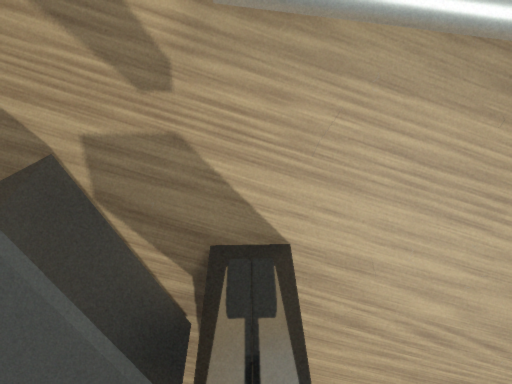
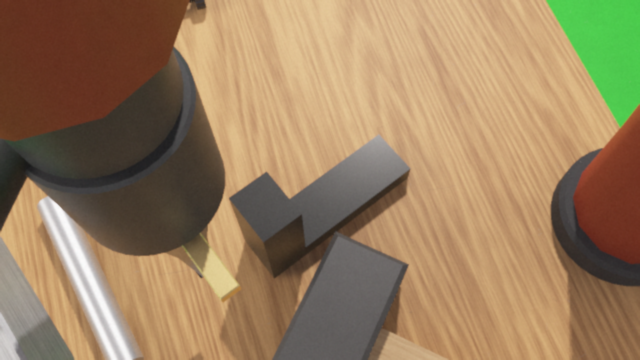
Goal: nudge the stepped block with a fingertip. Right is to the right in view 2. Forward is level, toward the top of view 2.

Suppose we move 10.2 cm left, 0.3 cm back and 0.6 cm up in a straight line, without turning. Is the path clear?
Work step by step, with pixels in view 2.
Path of the gripper's tip: (203, 265) to (13, 268)
Height above the table: 5.5 cm to 6.1 cm
Nothing is in the way.
Answer: Yes.
